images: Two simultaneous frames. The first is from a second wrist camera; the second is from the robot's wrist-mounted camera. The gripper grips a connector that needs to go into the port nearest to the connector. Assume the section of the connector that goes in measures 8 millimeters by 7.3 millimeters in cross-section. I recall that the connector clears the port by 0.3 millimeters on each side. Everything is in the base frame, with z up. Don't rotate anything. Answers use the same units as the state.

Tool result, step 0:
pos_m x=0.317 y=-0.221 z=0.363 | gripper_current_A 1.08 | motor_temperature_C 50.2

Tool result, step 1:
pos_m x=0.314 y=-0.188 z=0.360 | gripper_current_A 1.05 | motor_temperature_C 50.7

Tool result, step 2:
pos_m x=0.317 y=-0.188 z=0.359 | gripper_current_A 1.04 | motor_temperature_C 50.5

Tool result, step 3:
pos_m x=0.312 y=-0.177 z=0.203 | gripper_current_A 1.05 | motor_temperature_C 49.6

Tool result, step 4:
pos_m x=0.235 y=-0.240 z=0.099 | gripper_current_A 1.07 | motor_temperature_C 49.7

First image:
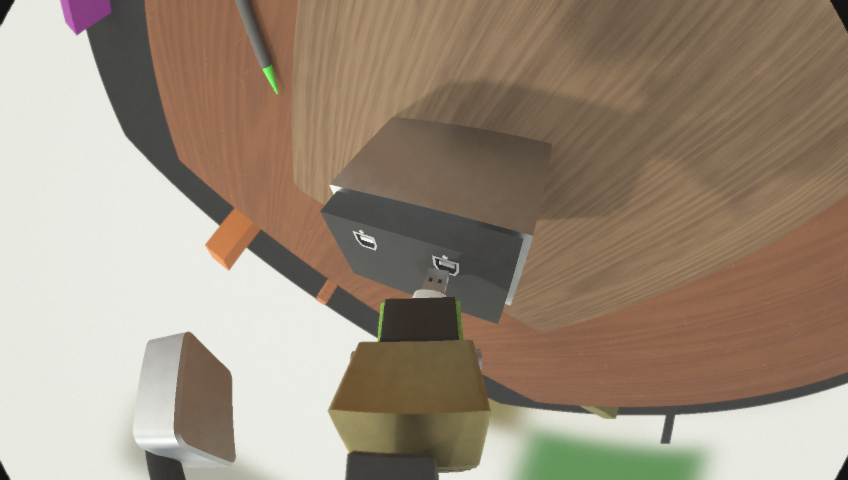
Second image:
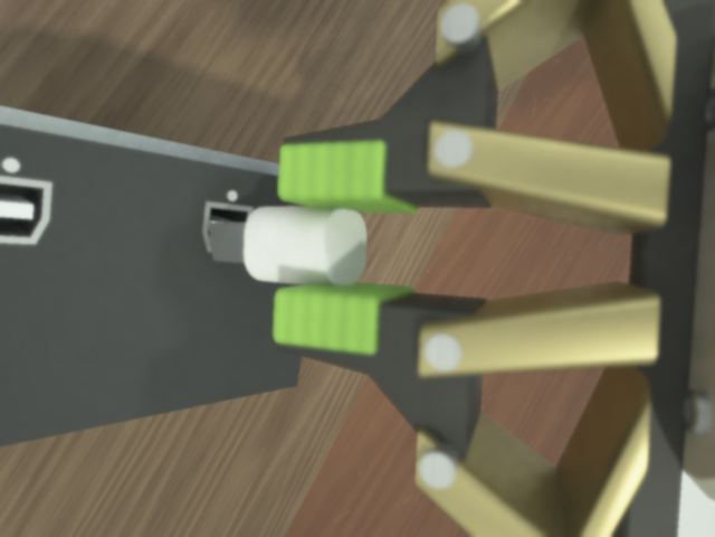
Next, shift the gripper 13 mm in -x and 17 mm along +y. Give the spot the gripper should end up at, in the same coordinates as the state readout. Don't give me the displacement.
x=0.222 y=-0.223 z=0.099

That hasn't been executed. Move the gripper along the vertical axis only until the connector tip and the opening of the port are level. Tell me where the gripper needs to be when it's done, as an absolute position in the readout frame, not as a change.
x=0.235 y=-0.240 z=0.096

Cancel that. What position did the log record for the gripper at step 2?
x=0.317 y=-0.188 z=0.359
